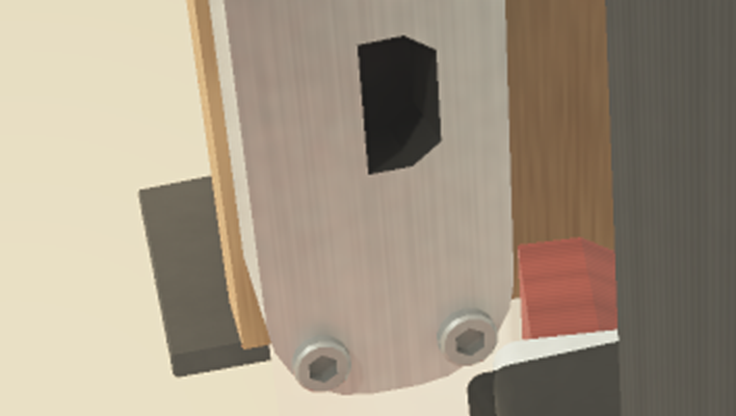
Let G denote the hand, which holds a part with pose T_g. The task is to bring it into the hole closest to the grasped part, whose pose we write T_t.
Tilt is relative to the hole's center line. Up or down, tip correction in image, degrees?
Down 10°

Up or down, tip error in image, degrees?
Up 10°

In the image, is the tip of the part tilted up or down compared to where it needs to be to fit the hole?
up

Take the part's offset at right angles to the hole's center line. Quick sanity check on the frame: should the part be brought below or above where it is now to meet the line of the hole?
Above

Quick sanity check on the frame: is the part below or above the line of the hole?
Below

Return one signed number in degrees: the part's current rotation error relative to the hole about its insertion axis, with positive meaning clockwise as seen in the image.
-2

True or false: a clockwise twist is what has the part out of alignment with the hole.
False

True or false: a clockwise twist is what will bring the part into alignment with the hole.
True

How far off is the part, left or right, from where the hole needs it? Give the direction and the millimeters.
3.9 mm right

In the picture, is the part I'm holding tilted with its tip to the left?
No
